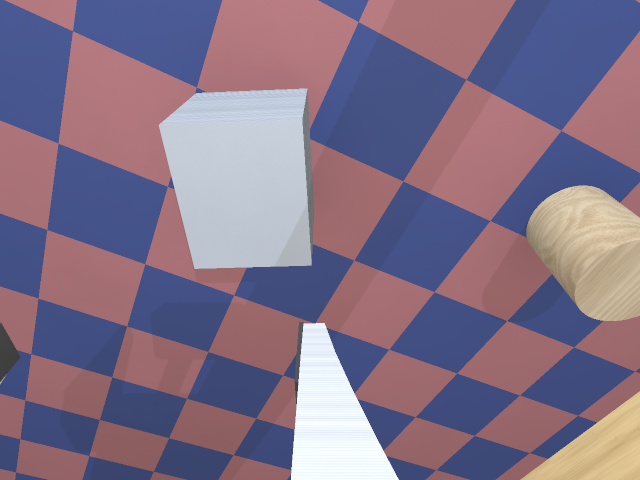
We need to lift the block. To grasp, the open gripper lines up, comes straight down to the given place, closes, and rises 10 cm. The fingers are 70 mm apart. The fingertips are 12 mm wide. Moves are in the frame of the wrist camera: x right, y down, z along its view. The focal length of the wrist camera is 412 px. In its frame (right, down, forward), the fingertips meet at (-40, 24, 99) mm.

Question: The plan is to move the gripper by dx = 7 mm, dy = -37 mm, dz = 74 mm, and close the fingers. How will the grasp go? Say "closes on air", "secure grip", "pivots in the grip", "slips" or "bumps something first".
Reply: closes on air

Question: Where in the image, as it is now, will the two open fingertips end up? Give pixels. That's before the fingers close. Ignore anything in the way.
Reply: (158, 210) and (324, 209)
